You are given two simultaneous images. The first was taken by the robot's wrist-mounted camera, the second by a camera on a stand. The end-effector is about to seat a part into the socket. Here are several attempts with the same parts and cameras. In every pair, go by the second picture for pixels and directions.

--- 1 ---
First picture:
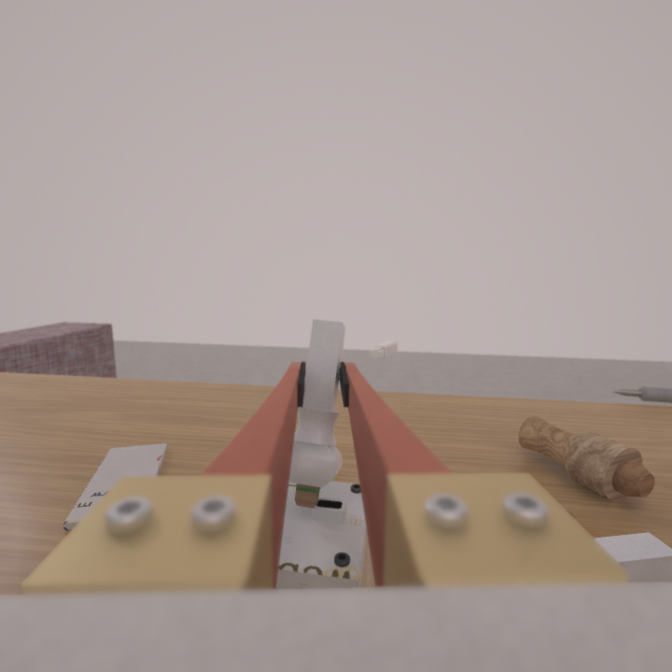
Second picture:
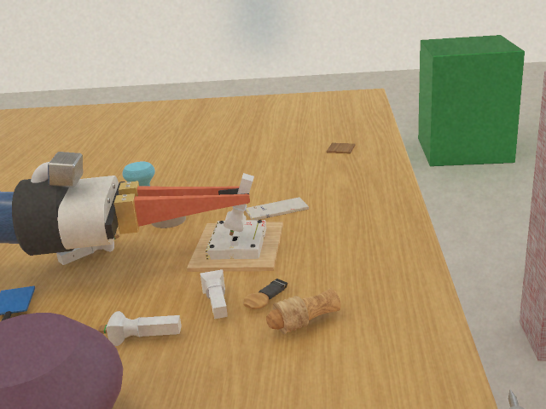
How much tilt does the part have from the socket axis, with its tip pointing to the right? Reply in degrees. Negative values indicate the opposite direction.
-19.1
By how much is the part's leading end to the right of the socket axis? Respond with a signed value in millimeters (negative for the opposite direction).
-3
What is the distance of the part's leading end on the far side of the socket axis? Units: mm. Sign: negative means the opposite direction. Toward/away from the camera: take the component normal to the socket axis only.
8
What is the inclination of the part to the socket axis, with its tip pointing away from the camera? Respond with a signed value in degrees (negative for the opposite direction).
8.0
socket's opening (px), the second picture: (235, 238)
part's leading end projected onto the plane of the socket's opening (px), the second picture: (231, 235)
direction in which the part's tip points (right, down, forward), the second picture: [-0.27, 0.84, 0.48]

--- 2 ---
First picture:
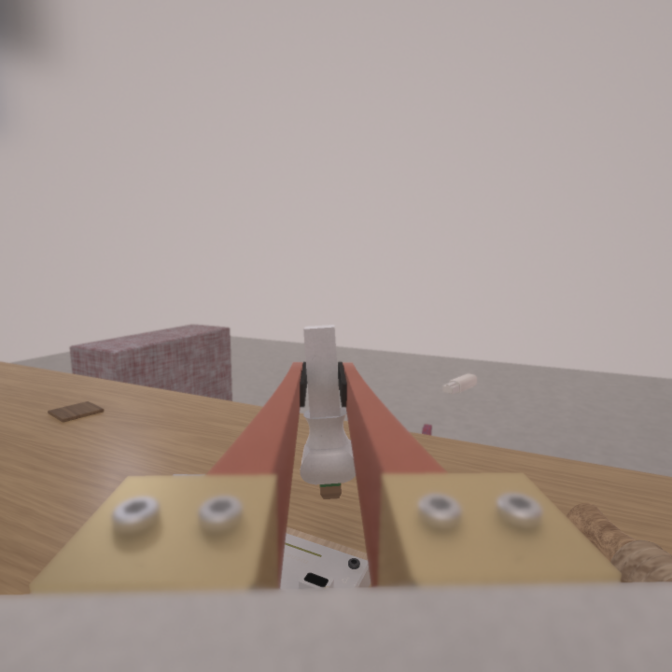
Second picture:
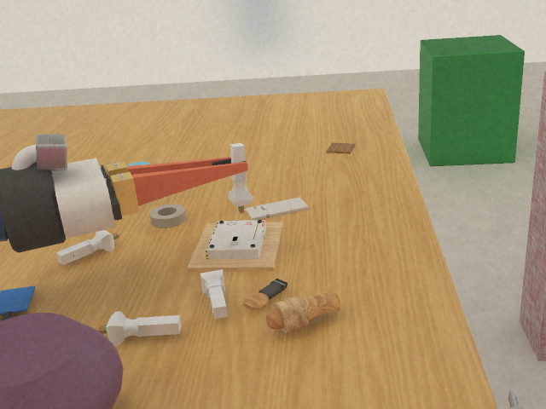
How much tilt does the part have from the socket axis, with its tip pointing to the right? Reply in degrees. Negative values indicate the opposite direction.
-2.4
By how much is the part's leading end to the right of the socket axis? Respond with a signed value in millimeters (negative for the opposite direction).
9
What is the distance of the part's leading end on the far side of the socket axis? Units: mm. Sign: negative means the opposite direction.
-3
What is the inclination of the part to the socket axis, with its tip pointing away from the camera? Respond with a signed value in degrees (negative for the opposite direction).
-5.2
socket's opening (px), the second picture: (235, 238)
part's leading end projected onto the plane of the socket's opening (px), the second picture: (244, 239)
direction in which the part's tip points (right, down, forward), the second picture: [0.04, 0.95, 0.32]
